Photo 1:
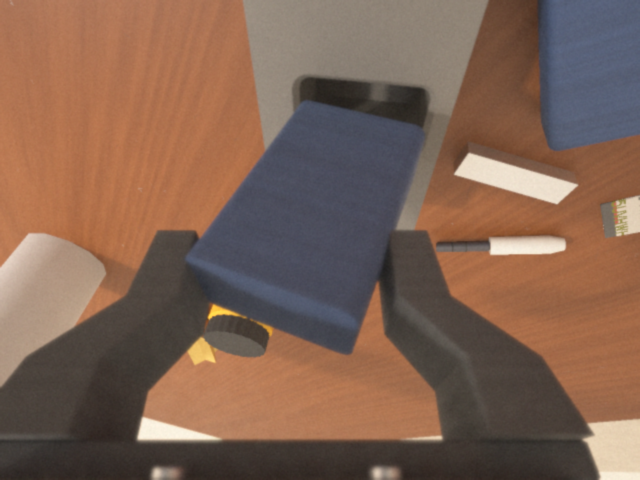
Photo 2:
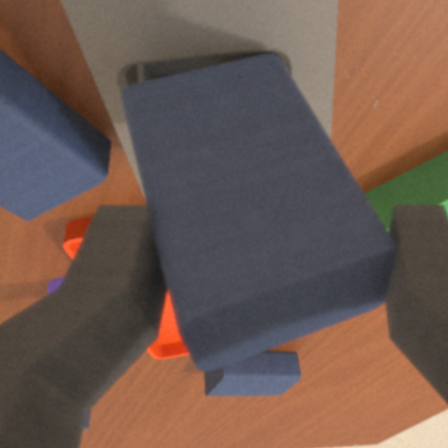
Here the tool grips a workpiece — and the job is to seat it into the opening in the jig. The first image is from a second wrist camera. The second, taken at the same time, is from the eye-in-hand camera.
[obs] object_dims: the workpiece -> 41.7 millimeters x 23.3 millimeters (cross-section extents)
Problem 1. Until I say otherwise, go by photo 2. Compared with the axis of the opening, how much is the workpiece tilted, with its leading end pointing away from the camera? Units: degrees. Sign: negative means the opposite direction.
+1
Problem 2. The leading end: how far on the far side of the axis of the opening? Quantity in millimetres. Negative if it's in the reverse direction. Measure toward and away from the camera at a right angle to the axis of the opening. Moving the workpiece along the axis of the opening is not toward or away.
-3.9
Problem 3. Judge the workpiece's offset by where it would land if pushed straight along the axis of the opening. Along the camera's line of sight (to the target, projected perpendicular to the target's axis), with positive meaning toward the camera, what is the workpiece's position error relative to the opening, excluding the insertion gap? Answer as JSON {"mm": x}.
{"mm": 3.9}
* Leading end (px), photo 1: (357, 143)
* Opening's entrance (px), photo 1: (360, 118)
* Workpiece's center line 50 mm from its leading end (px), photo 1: (296, 258)
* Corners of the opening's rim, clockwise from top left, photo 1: (297, 78), (433, 91), (417, 154), (300, 141)
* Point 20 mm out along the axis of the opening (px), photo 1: (353, 157)
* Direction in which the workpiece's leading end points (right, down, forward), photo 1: [0.37, -0.74, 0.56]
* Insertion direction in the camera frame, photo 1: [0.18, -0.78, 0.60]
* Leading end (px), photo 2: (209, 105)
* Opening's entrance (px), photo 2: (211, 99)
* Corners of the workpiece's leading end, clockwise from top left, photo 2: (116, 87), (281, 50), (284, 120), (143, 157)
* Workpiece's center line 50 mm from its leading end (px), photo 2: (270, 250)
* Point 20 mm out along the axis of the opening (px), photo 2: (215, 147)
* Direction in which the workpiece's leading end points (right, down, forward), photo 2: [-0.37, -0.73, 0.57]
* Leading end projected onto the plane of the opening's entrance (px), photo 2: (208, 87)
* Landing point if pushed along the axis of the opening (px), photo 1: (360, 128)
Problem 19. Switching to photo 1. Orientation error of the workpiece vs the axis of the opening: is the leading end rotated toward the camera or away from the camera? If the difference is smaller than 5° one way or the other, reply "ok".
ok
